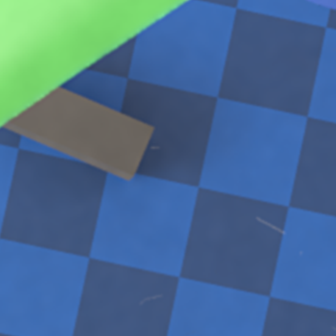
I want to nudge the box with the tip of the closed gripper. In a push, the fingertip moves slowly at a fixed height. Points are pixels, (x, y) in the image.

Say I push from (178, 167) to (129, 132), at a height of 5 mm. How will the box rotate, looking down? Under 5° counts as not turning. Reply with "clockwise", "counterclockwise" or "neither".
counterclockwise
